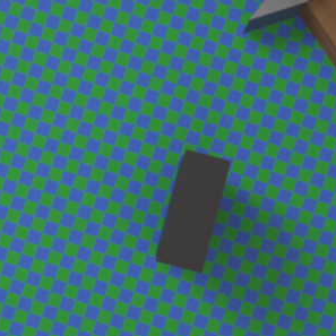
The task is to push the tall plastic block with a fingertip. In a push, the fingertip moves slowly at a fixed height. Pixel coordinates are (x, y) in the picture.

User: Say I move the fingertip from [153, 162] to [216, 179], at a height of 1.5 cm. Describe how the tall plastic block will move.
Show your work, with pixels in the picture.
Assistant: In the picture, it goes mostly right.
The center of mass is at [189, 213].
The push's line passes above the center of mass.
Pushing right, above the center of mass, turns it clockwise.
Answer: It slides, and turns clockwise by about 45° (seen from above).
